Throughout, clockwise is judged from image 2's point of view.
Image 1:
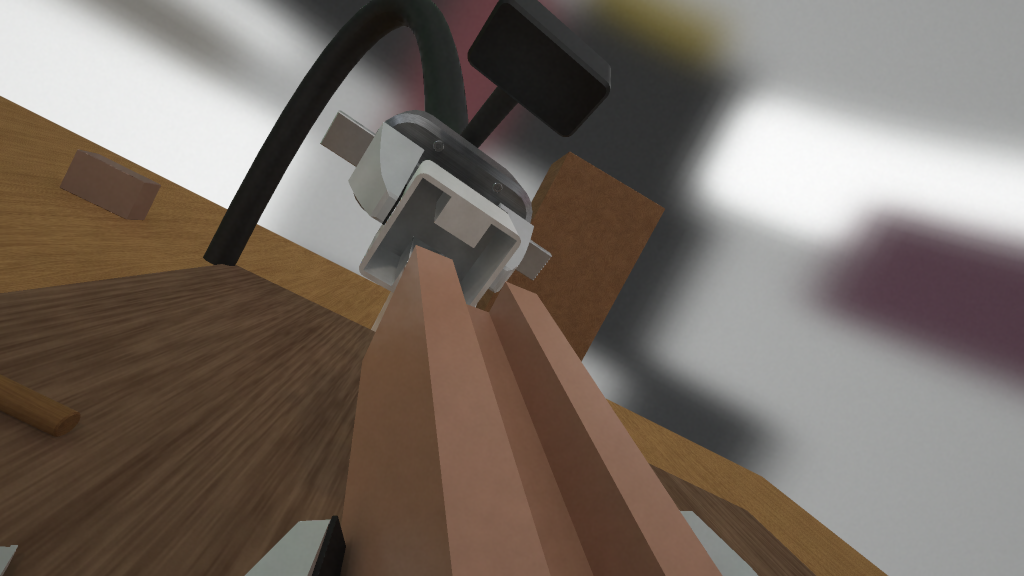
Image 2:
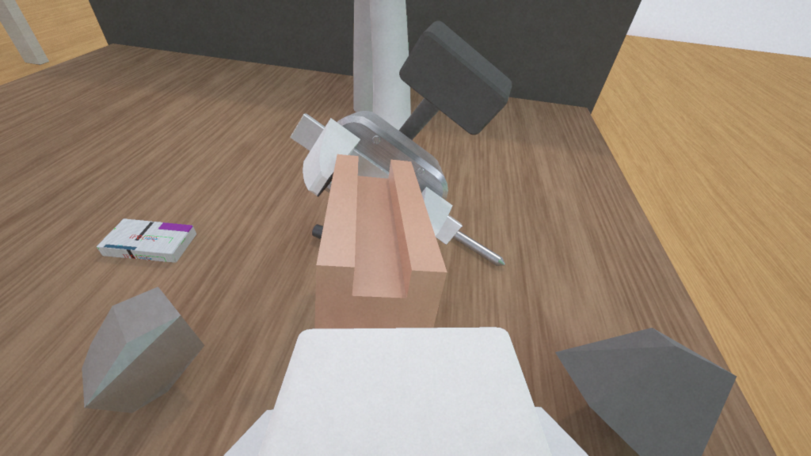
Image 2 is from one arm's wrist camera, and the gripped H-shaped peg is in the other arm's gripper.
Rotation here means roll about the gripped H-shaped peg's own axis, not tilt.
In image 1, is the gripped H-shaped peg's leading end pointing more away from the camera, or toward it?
Away
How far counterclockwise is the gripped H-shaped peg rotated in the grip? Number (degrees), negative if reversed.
28
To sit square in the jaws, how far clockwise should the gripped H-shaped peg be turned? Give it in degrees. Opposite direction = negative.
28
